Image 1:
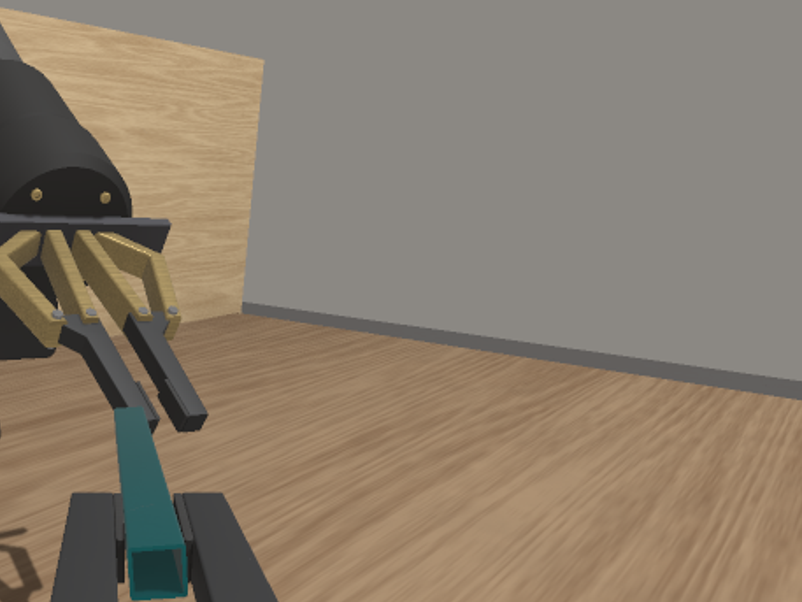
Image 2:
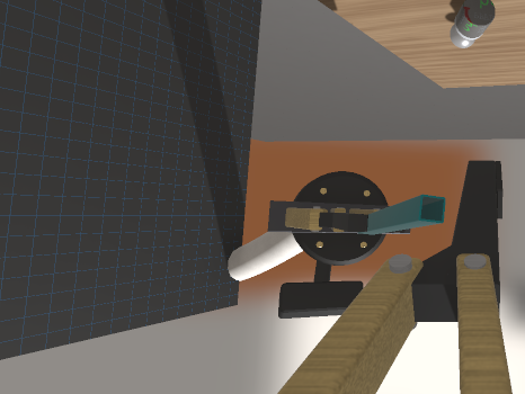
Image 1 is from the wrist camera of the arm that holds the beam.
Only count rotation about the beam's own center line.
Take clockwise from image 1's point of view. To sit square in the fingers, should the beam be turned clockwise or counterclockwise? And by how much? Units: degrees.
4.6 degrees clockwise
